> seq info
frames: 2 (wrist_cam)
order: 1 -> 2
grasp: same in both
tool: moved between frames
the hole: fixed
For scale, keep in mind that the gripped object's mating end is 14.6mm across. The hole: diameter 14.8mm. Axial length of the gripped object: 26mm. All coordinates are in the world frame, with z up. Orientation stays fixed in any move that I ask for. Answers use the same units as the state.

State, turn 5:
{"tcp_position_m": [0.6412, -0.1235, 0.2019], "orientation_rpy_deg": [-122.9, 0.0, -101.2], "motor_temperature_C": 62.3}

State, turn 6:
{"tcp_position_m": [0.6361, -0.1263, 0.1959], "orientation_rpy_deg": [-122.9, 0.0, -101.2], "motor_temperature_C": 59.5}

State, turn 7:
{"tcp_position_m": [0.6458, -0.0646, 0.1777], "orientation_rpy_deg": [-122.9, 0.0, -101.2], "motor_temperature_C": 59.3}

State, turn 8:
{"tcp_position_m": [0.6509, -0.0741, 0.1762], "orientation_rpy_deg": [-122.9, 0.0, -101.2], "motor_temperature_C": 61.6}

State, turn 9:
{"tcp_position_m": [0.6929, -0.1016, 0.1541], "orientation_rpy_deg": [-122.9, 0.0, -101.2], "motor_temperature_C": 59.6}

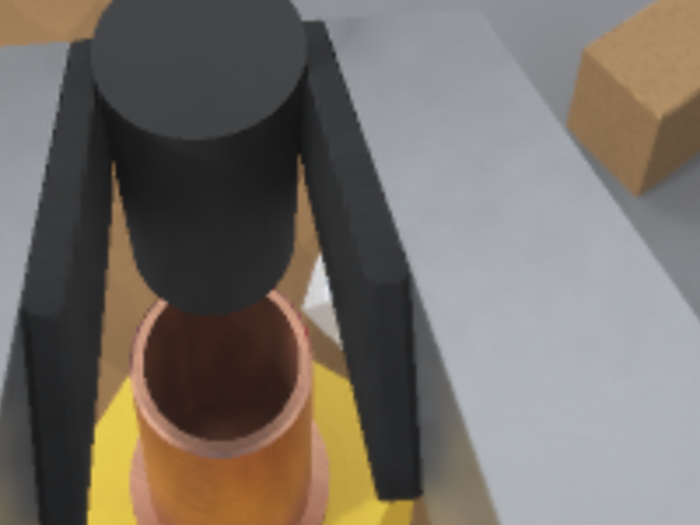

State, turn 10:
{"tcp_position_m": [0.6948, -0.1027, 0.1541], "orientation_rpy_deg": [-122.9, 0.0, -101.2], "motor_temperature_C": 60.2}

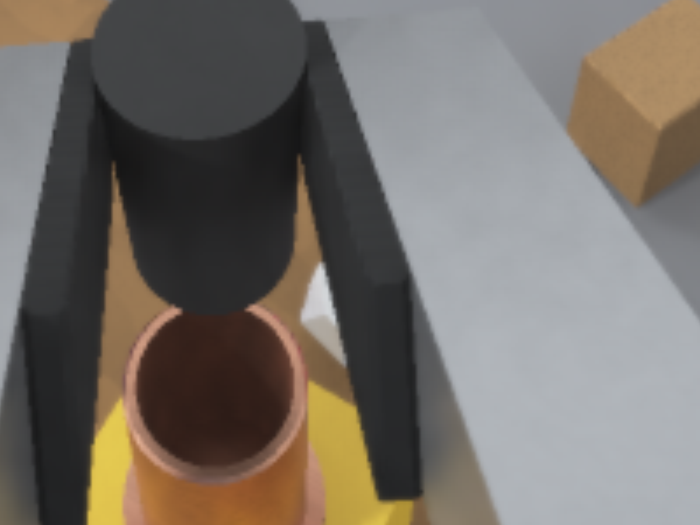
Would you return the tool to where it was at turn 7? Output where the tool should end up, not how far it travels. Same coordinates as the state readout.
[0.6458, -0.0646, 0.1777]
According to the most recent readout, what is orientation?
[-122.9, 0.0, -101.2]
